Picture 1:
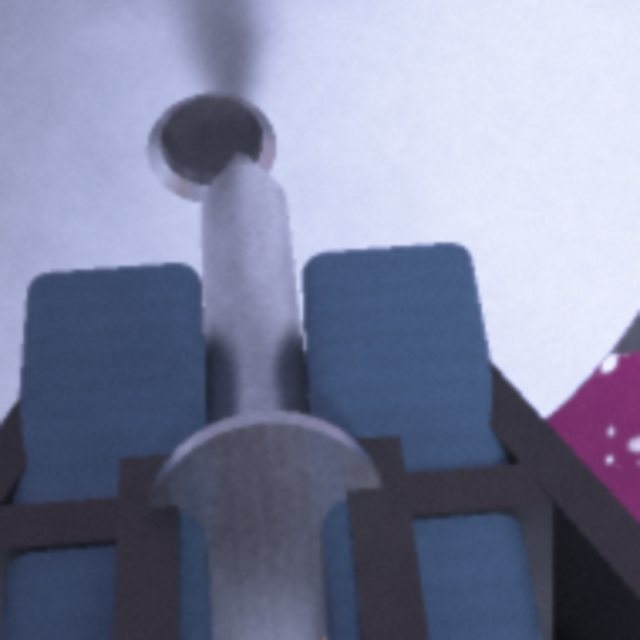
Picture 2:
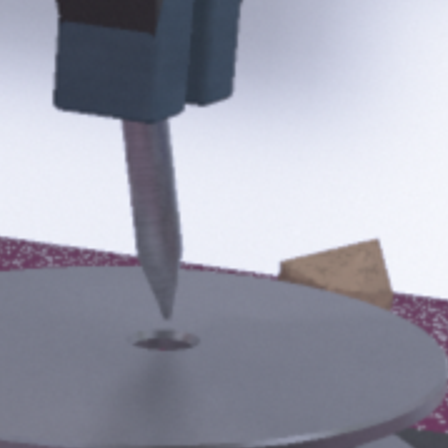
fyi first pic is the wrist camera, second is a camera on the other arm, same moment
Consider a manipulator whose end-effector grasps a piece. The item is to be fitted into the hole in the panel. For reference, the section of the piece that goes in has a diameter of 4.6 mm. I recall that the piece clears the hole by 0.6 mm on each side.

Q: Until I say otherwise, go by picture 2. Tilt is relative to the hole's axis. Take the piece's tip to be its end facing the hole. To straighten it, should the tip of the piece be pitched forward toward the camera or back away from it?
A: The tip should be pitched back away from the camera.
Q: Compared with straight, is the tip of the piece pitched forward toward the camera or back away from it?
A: The tip is pitched forward toward the camera.
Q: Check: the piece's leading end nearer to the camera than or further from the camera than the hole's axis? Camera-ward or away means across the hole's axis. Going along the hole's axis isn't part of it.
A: Further
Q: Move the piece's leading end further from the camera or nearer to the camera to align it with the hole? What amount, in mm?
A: Nearer, 2 mm
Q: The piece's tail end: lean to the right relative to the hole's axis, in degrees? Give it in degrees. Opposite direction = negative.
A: -10
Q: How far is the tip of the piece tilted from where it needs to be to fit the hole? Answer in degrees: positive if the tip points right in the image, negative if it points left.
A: +10°
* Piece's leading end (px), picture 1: [240, 158]
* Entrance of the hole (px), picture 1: [212, 148]
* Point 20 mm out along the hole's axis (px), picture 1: [218, 374]
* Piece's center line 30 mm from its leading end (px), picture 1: [259, 422]
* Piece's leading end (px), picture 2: [167, 319]
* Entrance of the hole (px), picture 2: [163, 339]
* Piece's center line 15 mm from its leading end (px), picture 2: [151, 172]
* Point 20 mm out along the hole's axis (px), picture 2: [176, 143]
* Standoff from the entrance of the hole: 2 mm
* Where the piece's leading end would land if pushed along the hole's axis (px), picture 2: [166, 335]
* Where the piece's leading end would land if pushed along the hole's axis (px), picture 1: [239, 142]
